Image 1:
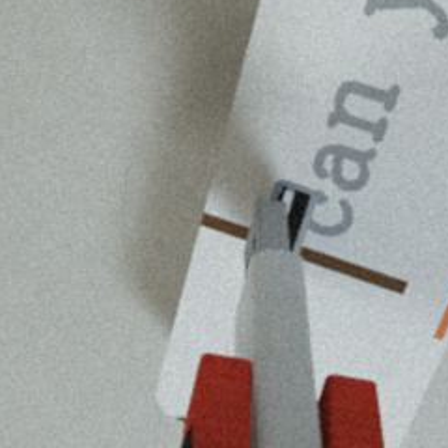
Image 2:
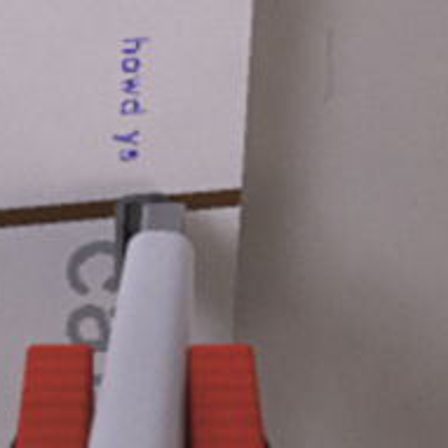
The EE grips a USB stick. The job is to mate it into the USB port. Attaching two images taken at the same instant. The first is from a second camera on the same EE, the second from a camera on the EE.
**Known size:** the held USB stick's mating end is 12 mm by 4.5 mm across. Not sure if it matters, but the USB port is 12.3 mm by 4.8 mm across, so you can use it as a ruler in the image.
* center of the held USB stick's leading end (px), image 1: (264,226)
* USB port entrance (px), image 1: (287,219)
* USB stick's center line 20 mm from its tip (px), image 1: (270,337)
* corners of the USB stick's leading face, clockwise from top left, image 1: (257,197), (286,200), (271,253), (243,251)
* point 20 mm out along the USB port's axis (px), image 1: (258,310)
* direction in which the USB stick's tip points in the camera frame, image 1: [-0.05, -0.55, 0.83]
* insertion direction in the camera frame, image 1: [0.20, -0.40, 0.89]
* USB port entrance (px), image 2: (141,241)
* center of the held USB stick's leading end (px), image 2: (168,244)
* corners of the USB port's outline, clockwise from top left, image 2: (124,202), (161,199), (158,280), (122,283)
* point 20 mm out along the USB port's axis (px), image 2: (175,347)
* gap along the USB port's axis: 2.3 mm
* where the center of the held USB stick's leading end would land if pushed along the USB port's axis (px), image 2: (164,234)
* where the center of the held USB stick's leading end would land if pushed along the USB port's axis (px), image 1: (267,217)
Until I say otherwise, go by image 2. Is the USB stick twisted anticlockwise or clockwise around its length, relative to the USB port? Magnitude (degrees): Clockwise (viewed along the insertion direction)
anticlockwise, 2°
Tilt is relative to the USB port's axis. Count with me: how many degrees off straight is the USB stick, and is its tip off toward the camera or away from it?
10 degrees, away from the camera.
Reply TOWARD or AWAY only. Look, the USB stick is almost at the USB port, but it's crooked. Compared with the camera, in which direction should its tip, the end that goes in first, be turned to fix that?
TOWARD
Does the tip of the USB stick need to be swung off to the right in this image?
No.
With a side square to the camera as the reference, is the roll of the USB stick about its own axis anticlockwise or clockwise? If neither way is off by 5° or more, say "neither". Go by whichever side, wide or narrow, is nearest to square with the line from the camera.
anticlockwise
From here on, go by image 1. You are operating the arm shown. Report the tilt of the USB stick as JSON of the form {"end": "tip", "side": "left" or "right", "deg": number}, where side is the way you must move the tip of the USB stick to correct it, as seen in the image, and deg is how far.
{"end": "tip", "side": "right", "deg": 16}
